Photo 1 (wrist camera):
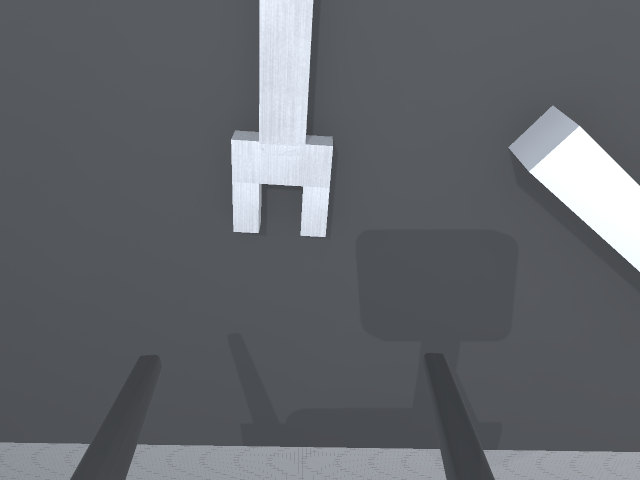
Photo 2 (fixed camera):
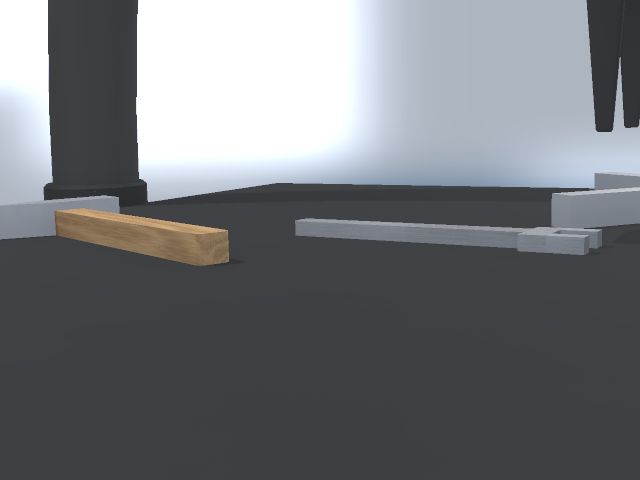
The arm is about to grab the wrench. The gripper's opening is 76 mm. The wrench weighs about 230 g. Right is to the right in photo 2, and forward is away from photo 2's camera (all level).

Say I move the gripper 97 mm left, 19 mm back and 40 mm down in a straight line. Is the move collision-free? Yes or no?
Yes
